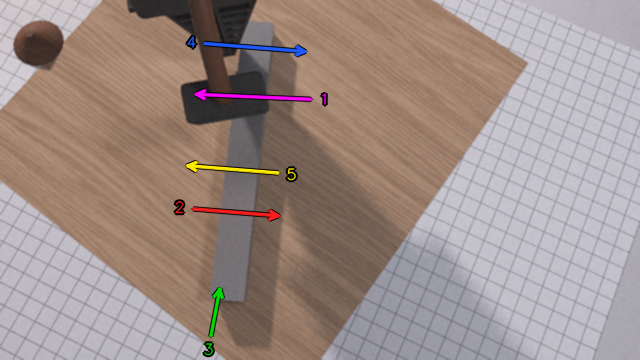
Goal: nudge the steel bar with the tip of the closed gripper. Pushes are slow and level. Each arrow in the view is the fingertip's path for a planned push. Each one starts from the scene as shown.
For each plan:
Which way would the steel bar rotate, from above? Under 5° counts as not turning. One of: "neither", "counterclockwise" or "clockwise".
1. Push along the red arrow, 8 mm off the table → counterclockwise
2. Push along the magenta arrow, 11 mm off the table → counterclockwise
